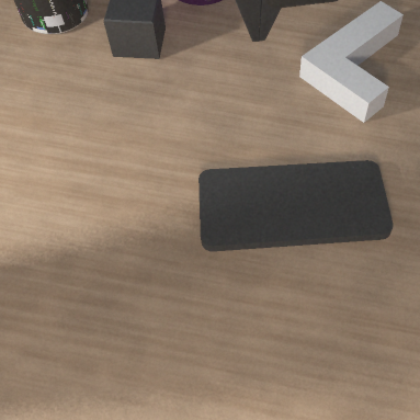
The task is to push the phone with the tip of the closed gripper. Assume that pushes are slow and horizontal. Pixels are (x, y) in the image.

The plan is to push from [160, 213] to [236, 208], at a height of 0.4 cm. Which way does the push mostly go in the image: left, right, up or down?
right

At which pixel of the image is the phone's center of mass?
[294, 203]

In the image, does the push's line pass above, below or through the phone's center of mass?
Through it

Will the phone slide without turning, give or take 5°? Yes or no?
Yes
